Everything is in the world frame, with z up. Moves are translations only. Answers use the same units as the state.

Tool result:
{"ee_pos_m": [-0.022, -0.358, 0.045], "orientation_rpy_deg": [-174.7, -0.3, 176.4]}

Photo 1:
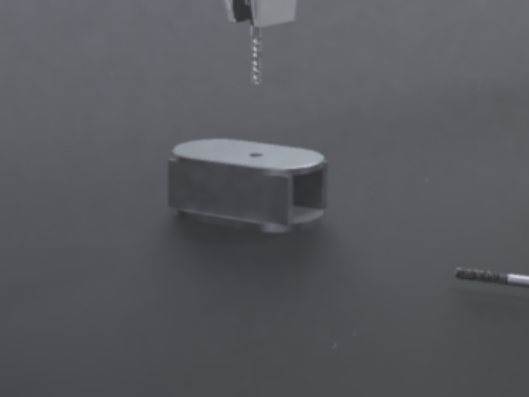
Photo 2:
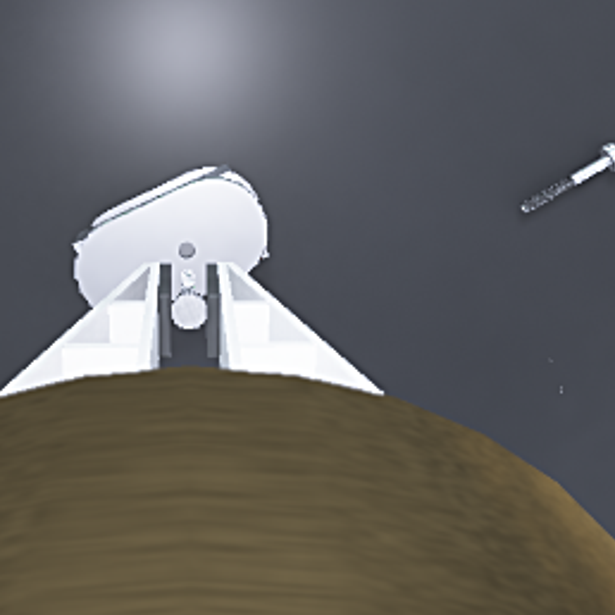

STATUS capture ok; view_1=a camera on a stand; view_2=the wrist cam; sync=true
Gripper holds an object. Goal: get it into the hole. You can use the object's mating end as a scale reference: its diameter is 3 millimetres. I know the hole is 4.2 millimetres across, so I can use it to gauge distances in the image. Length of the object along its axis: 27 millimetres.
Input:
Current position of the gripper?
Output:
[-0.022, -0.358, 0.045]
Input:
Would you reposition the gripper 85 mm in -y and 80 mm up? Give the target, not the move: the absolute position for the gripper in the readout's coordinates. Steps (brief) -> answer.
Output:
Now at [-0.022, -0.358, 0.045]
Move by [0.000, -0.085, 0.080]
x: -0.022 + 0.000 = -0.022
y: -0.358 - 0.085 = -0.443
z: 0.045 + 0.080 = 0.125
Answer: [-0.022, -0.443, 0.125]
